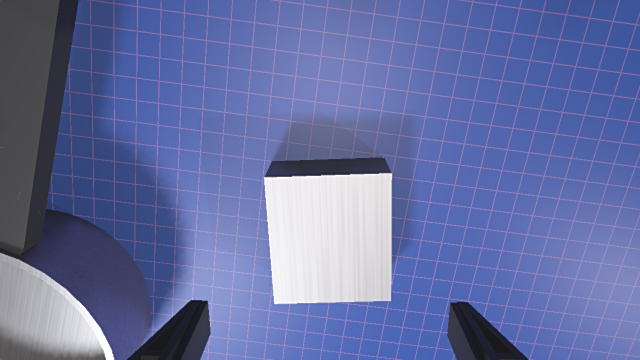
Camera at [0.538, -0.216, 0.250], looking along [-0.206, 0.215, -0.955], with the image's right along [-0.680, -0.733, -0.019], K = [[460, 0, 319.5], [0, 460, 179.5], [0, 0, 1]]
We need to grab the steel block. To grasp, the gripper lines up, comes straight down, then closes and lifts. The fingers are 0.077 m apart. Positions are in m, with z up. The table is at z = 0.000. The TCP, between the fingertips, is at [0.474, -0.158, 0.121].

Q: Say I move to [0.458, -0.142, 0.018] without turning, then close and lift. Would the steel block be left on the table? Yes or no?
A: No

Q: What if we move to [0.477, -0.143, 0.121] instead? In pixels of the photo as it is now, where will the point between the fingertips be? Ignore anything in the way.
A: [290, 338]

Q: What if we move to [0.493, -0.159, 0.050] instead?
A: [304, 200]
